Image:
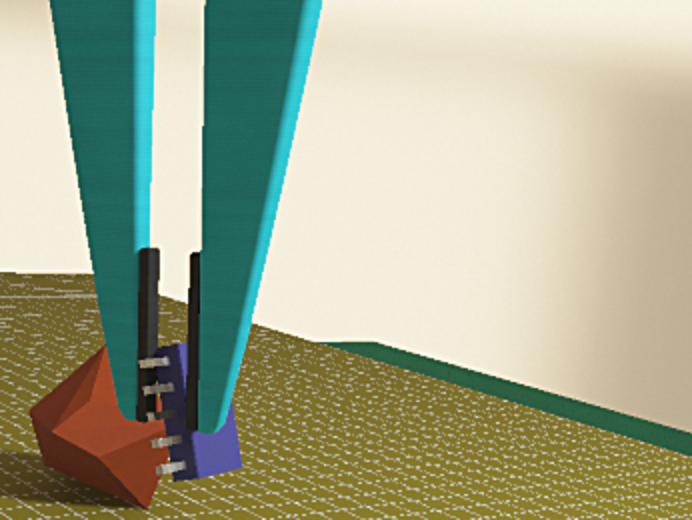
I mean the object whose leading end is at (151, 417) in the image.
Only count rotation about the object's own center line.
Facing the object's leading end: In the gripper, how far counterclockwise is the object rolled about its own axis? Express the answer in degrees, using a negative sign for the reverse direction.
16

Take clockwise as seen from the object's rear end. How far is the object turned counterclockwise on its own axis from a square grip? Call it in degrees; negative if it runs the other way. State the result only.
-16

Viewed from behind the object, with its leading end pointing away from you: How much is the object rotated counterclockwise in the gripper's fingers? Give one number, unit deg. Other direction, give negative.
-16

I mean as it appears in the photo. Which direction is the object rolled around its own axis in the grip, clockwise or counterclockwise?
Counterclockwise
